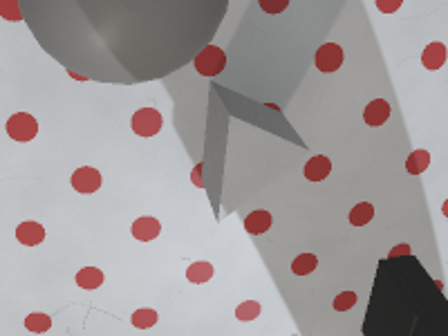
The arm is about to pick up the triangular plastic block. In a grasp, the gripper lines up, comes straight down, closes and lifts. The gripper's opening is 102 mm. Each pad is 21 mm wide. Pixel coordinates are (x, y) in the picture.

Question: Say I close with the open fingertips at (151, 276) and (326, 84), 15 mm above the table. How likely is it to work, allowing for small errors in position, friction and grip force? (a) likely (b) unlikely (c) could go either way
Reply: c
